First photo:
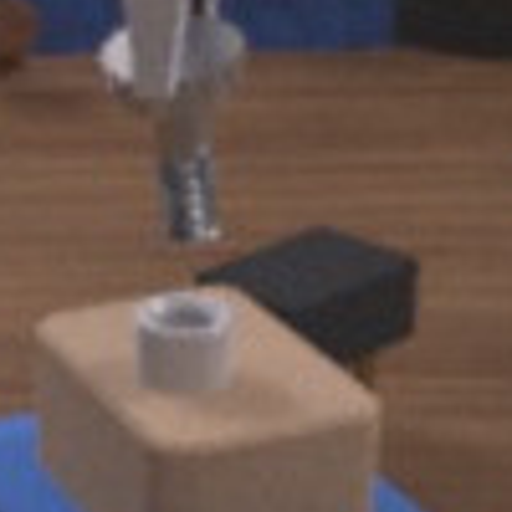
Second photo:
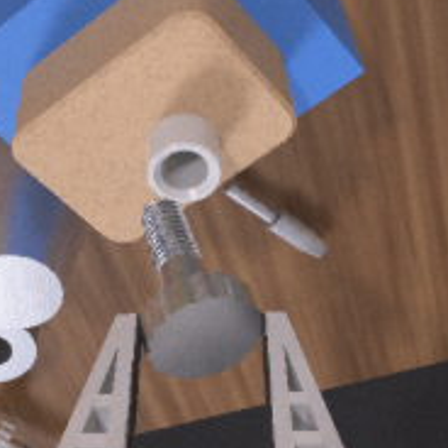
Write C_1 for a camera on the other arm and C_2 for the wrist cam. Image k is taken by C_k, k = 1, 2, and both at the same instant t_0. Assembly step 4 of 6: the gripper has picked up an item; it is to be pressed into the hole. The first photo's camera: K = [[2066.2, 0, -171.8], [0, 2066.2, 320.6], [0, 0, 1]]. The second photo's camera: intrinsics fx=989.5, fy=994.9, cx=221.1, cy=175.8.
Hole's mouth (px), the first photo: (183, 313)
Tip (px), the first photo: (191, 231)
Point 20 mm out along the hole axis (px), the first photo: (187, 182)
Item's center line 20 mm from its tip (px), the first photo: (178, 110)
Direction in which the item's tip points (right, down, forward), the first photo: [0.19, 0.81, 0.56]
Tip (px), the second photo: (160, 213)
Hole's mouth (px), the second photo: (184, 174)
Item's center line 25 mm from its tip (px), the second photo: (197, 317)
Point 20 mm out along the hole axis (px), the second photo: (189, 244)
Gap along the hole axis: 10.9 mm
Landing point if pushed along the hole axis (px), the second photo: (159, 176)
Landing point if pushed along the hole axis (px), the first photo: (189, 300)

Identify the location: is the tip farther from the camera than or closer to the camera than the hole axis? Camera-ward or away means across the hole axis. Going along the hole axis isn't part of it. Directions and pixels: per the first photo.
Farther

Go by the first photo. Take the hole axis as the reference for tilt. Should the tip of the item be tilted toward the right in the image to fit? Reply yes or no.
no

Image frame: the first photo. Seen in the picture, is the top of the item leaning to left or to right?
left

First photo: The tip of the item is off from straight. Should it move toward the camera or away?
toward

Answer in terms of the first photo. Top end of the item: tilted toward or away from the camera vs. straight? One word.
toward

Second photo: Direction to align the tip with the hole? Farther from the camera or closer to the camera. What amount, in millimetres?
Closer, 0.1 mm

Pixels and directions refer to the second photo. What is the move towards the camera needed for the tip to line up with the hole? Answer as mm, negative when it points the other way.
0.1
